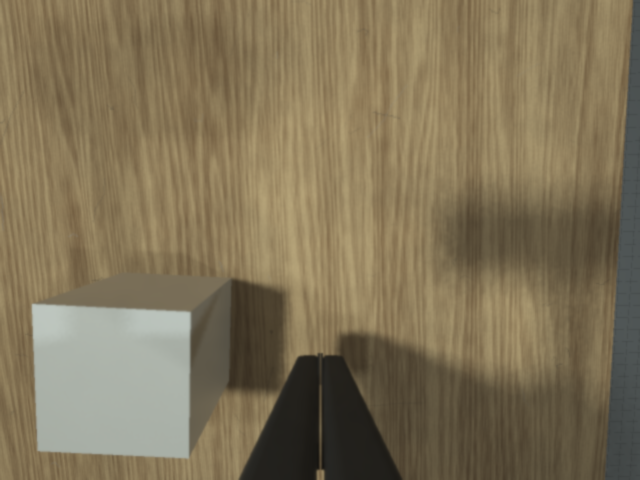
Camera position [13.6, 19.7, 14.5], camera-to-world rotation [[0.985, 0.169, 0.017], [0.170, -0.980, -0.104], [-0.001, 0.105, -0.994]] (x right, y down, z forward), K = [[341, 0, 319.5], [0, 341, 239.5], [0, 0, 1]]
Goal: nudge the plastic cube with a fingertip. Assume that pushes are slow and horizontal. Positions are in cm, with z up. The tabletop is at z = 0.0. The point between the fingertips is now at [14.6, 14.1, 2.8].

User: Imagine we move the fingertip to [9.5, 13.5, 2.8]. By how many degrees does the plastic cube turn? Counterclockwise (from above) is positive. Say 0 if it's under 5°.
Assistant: 0

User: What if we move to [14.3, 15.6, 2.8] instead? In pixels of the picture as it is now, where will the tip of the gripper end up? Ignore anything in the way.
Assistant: [317, 323]

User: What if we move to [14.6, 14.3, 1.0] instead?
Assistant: [320, 339]
